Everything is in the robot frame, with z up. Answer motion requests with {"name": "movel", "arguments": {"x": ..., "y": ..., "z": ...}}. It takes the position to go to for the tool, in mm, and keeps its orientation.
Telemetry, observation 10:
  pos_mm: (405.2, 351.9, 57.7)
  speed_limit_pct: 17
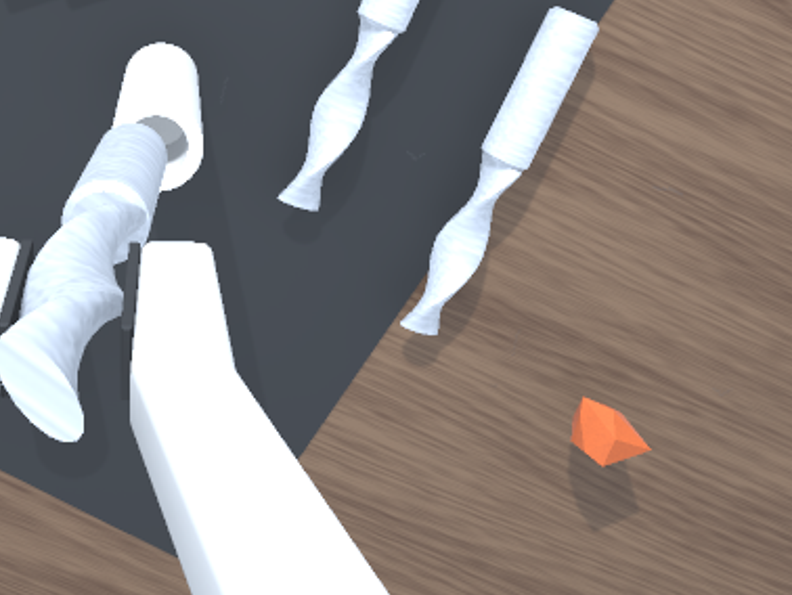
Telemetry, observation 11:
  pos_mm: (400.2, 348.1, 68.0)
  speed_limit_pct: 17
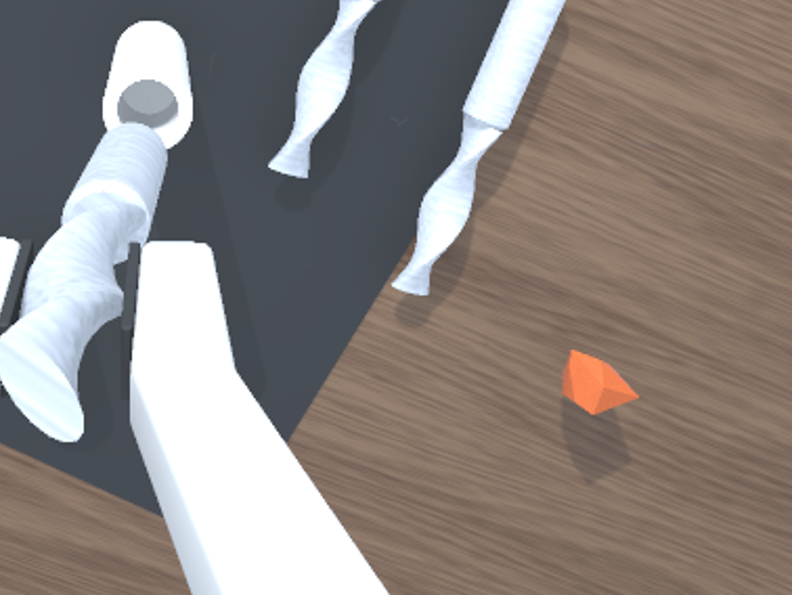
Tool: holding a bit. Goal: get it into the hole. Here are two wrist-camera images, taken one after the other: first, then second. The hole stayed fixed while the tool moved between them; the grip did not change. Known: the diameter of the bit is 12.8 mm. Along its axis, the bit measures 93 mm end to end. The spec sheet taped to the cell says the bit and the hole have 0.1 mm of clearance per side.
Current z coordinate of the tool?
68.0
